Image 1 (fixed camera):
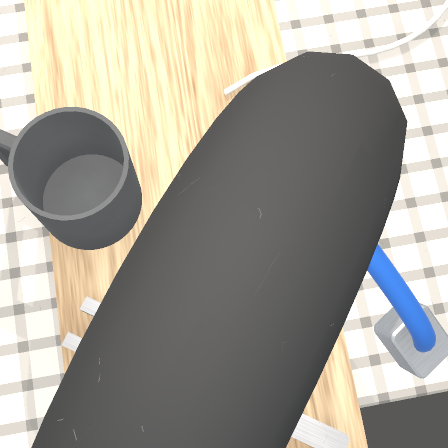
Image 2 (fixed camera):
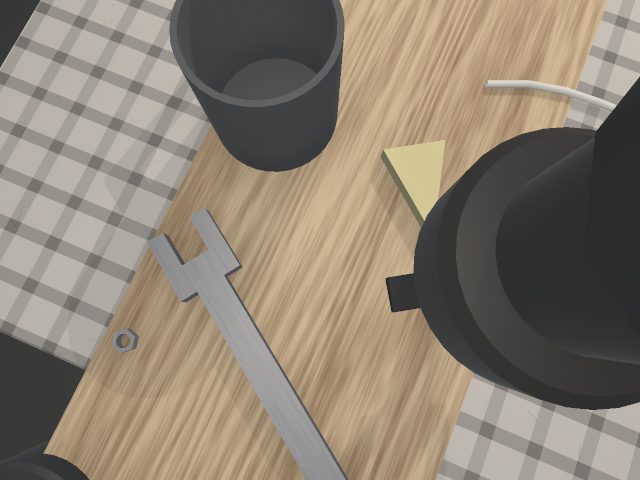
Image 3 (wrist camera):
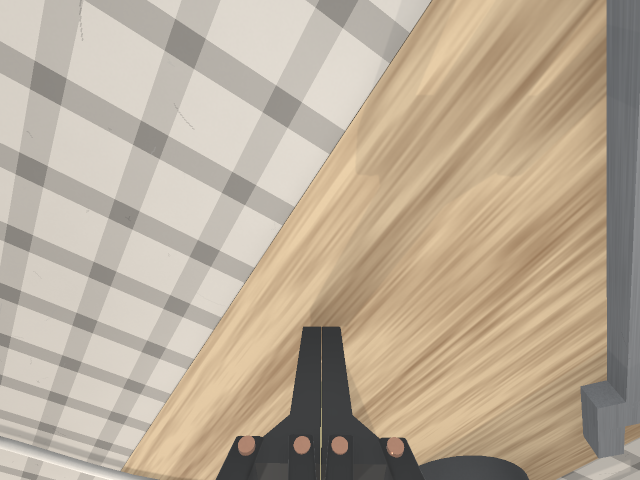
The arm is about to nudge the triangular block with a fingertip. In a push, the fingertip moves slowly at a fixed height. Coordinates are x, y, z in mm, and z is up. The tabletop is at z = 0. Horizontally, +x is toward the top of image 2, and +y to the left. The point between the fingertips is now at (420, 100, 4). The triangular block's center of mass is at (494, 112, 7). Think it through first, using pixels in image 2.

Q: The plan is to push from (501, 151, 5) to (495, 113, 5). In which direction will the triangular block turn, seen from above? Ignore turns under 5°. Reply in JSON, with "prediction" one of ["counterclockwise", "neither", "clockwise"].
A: Center of mass: (418, 177)
Path: (357, 168) to (416, 177)
Looking along the push, its line passes 1 mm left of the center of mass.
The fingertip meets that side 37° from head-on, so it slides along it, and the force ends up left of the center of mass.
That turns it clockwise.
Answer: {"prediction": "clockwise"}
